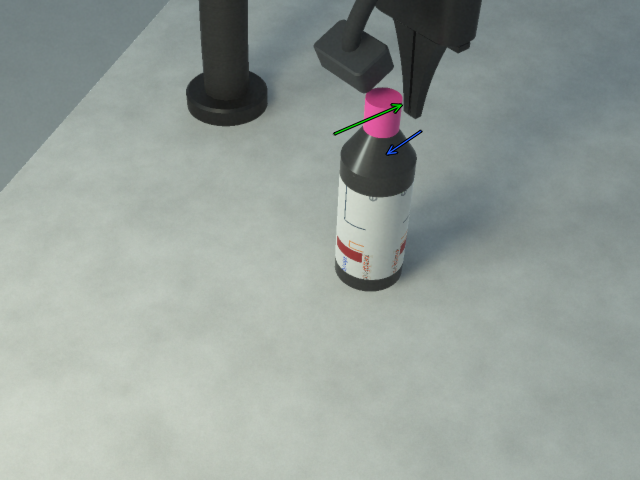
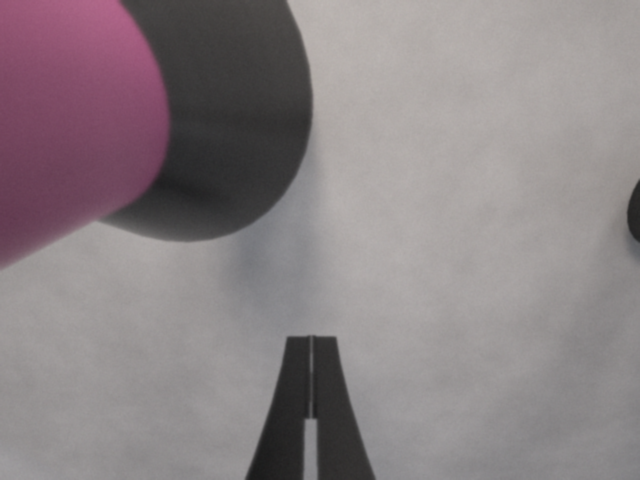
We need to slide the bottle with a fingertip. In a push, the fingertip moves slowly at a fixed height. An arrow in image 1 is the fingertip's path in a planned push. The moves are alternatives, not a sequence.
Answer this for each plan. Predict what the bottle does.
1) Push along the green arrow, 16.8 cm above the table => It starts to tip over.
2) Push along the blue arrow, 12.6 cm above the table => It starts to tip over.
